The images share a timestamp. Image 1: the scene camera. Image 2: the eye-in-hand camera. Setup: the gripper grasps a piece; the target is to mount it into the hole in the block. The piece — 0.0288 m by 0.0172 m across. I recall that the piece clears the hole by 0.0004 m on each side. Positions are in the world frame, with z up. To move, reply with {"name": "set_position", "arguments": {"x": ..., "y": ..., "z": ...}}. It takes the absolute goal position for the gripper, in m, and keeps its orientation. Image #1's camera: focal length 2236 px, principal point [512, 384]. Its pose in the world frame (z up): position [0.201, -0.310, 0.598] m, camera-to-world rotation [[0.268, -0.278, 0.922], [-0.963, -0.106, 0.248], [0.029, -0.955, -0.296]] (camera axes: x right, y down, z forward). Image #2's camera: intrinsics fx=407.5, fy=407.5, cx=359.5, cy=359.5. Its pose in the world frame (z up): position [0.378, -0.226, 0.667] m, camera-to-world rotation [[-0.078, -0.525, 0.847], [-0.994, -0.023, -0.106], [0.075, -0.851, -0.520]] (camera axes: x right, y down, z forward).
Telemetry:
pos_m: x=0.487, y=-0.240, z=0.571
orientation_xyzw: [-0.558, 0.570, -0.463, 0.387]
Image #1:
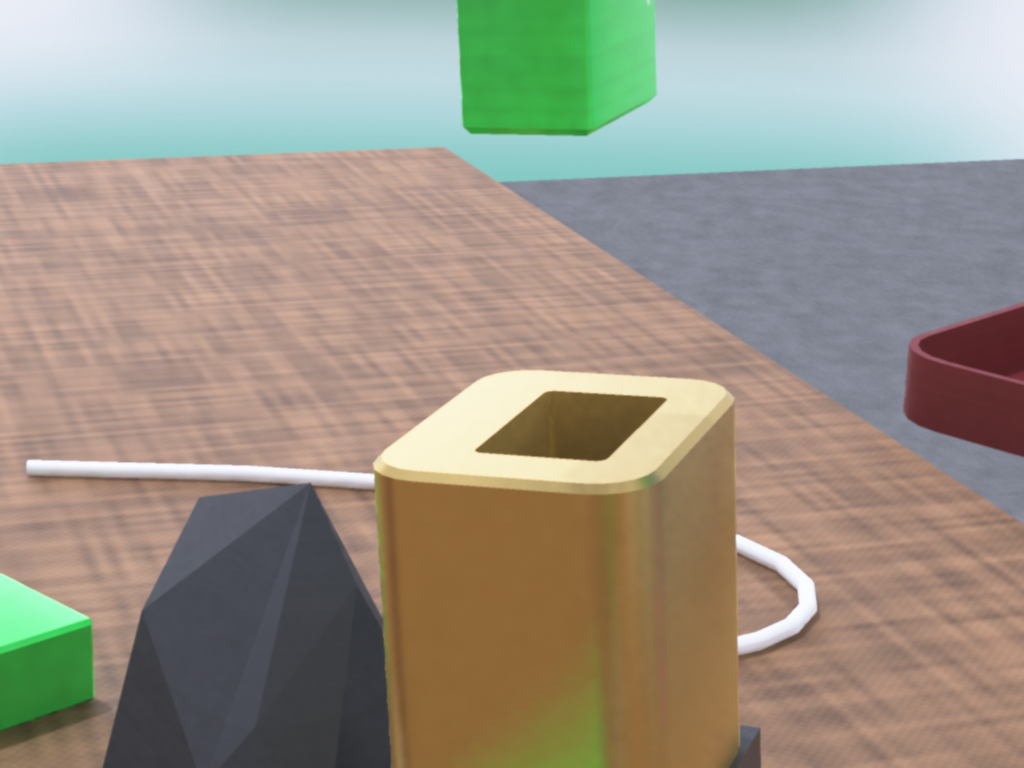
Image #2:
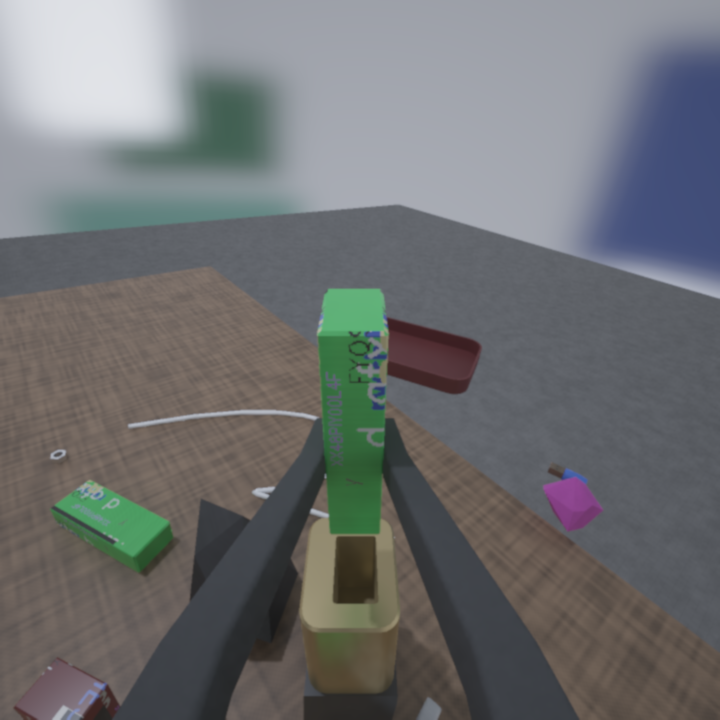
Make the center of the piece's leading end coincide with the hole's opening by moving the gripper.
{"name": "set_position", "arguments": {"x": 0.487, "y": -0.243, "z": 0.530}}
